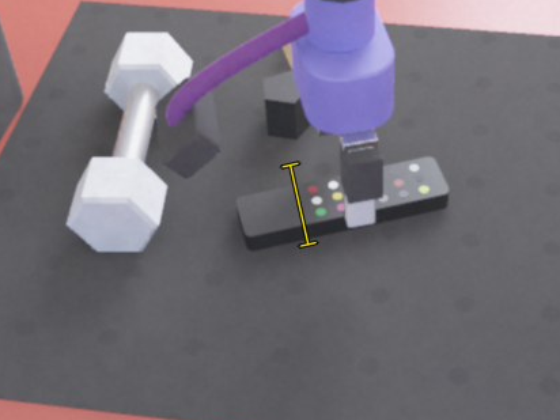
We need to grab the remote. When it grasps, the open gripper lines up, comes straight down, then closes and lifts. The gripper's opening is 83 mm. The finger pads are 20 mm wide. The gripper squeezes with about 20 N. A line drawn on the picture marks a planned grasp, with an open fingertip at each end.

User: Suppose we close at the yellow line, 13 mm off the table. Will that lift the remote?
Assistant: Yes.
